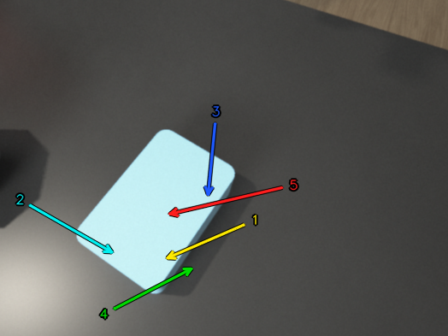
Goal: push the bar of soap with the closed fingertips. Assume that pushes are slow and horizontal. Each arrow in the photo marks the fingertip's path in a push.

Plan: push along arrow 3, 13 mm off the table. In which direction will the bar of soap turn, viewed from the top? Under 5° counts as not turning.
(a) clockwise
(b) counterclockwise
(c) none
a

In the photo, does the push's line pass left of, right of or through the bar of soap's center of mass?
Right of it

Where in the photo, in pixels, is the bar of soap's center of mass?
(160, 209)

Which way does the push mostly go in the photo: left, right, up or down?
down

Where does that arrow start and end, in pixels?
From (215, 123) to (208, 194)
